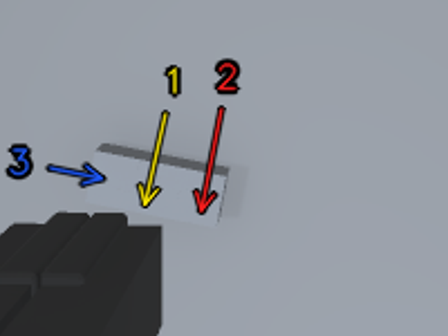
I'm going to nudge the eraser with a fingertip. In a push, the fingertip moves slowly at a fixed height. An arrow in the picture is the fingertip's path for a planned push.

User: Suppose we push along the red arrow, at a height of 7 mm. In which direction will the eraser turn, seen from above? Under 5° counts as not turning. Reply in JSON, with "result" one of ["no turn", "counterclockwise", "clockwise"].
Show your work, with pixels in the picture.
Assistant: The push goes from (221, 108) to (201, 210).
In the picture, it goes mostly down.
The center of mass is at (158, 184).
The push's line passes right of the center of mass.
Pushing down, right of the center of mass, turns it clockwise.
Answer: {"result": "clockwise"}
